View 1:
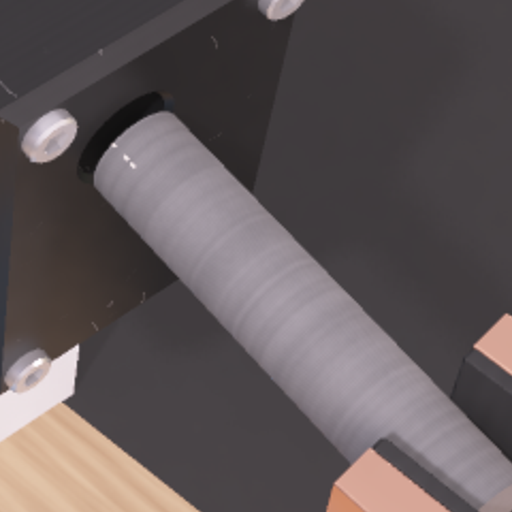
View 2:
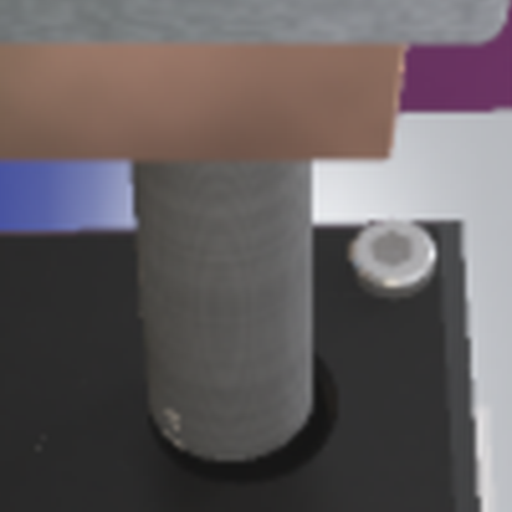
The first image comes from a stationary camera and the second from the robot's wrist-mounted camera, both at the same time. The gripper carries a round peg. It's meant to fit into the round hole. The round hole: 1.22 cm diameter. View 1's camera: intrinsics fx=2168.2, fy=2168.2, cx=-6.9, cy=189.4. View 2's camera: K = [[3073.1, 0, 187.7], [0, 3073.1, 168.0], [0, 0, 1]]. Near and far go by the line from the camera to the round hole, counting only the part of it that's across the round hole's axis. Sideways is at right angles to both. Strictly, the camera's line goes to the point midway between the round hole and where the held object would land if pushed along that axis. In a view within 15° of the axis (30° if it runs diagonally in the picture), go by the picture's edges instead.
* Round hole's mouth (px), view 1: [126, 137]
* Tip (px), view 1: [135, 152]
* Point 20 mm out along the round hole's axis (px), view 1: [243, 262]
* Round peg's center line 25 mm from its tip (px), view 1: [283, 308]
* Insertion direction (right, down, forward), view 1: [-0.60, -0.67, 0.43]
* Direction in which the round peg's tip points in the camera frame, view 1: [-0.60, -0.67, 0.44]
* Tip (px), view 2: [230, 391]
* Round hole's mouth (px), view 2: [242, 403]
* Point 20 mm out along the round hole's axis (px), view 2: [232, 238]
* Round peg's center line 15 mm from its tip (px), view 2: [225, 267]
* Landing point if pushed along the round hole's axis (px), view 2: [231, 404]
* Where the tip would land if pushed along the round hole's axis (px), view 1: [125, 142]
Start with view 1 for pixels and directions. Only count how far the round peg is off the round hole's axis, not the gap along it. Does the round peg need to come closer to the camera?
Yes.
